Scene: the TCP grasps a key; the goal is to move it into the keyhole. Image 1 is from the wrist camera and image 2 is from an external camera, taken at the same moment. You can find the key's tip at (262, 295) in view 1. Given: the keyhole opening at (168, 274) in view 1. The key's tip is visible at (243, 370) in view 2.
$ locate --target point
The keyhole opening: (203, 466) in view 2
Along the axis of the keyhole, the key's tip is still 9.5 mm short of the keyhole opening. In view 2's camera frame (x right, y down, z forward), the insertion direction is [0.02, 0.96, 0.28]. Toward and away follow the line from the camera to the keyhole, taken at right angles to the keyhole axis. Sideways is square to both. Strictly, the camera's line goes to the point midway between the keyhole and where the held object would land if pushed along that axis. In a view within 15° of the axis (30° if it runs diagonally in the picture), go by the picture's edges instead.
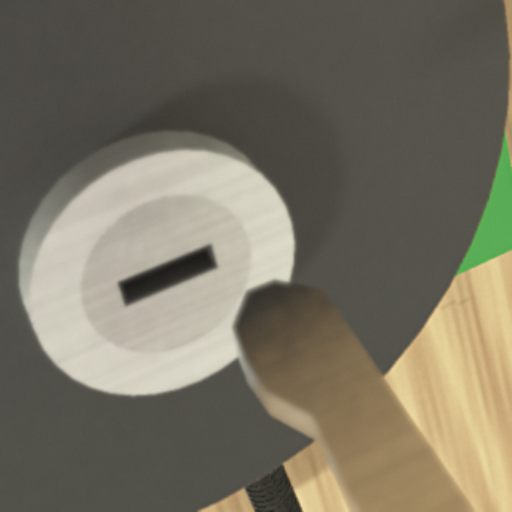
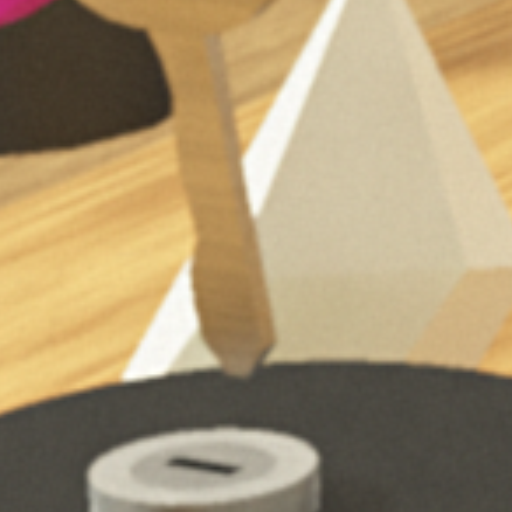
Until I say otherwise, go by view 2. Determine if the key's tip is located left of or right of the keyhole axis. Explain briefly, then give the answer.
Leading end at (243, 370), keyhole at (203, 466)
Gap along the axis ≈ 9.5 mm
Pushed straight in, it lands at (250, 469)
Its miss has a component of 47.1 px right
Scale that way ≈ 11.16 px/mm
Offset = 47.1 / 11.16 = 4.2 mm
=> right
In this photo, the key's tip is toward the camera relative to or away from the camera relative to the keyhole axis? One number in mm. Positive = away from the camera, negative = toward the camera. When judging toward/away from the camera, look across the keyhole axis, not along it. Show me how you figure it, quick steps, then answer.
View 2: leading end at (243, 370), keyhole at (203, 466)
View 1: leading end at (262, 295), keyhole at (168, 274)
Let g be the gap along the axis, d the offset away from view 2's camera, and s the offset to the right in view 2
s ≈ 4.2 mm
In view 2 it looks 8.3 mm out along the axis: 0.95 g + 0.32 d = 8.3
In view 1 it looks 5.0 mm out along the axis: 0.52 g - 0.77 d - 0.36 s = 5.0
Solving: g = 9.4 mm, d = -2.1 mm
=> -2.1
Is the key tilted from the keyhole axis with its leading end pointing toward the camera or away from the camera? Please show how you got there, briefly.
If it were straight, the key would be seen about 72° from end-on
It's seen about 65° from end-on
Its back end leans 72 - 65 = 7° toward the camera, so its leading end points away from the camera
=> away
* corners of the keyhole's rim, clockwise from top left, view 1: (116, 281), (211, 242), (218, 267), (124, 306)
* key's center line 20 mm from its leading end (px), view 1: (380, 486)
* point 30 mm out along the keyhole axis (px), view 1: (310, 500)
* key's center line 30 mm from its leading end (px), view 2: (185, 65)
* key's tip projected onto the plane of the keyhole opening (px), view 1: (221, 240)
